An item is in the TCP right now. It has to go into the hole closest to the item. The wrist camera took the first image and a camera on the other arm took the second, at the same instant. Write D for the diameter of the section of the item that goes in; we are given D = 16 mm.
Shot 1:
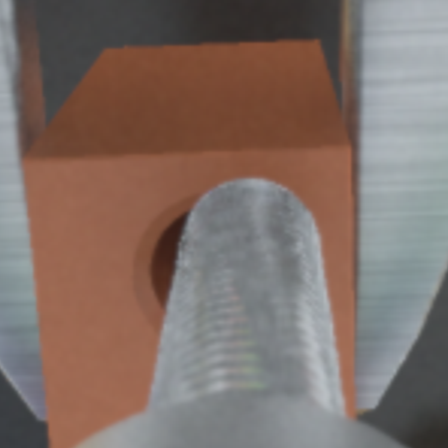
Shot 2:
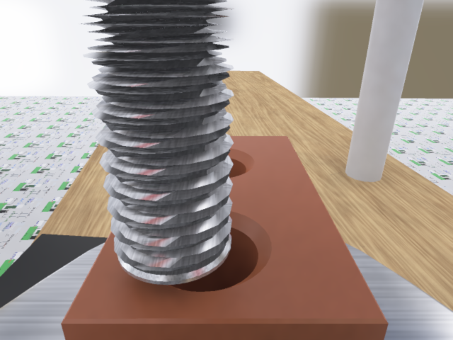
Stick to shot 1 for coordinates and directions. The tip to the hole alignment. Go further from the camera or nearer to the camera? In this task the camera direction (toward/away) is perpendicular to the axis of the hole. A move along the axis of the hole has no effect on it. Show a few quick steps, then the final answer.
Shot 1: tip at (250, 242), hole at (219, 276)
Shot 2: tip at (175, 247), hole at (205, 242)
Let g be the gap along the axis, d the offset away from shot 1's camera, and s the offset to the right in shot 1
s ≈ 3.3 mm
In shot 1 it looks -4.3 mm out along the axis: 0.29 g + 0.96 d - 0.03 s = -4.3
In shot 2 it looks -0.5 mm out along the axis: 0.81 g + 0.58 d + 0.1 s = -0.5
Solving: g = 2.7 mm, d = -5.2 mm
Answer: Further
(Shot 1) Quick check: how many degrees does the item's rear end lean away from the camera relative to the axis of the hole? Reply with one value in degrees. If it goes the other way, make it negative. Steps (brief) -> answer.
If it were straight, the item would be seen about 15° from end-on
It's seen about 15° from end-on
Its rear end leans 15 - 15 = 0°
Answer: 0
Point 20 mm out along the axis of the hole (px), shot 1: (214, 331)
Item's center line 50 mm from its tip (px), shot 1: (246, 401)
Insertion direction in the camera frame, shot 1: [0.01, -0.34, 0.94]
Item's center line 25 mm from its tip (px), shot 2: (161, 59)
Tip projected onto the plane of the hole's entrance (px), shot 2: (176, 263)
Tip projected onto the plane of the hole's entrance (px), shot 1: (250, 236)
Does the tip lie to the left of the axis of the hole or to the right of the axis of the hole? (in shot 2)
Left
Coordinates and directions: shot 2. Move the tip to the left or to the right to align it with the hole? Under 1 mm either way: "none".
Right
